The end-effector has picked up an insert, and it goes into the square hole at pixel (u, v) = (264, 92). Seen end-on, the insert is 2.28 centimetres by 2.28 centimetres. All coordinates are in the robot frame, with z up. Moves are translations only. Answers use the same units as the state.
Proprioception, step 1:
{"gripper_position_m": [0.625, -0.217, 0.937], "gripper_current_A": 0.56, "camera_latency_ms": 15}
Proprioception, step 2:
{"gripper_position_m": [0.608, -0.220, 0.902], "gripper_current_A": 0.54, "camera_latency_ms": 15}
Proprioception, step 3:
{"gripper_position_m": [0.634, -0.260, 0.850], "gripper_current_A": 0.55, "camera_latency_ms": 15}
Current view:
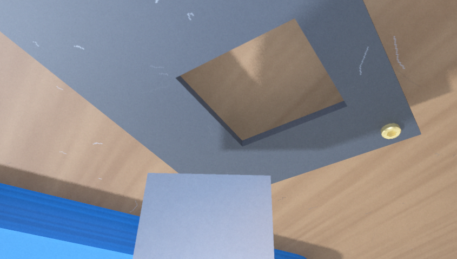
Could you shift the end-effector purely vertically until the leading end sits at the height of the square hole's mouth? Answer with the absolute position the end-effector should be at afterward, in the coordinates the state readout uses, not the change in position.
[0.634, -0.260, 0.833]
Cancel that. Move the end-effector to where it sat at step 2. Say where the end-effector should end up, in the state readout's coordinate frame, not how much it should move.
[0.608, -0.220, 0.902]
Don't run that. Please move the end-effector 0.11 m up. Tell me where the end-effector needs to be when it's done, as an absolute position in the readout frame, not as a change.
[0.634, -0.260, 0.960]
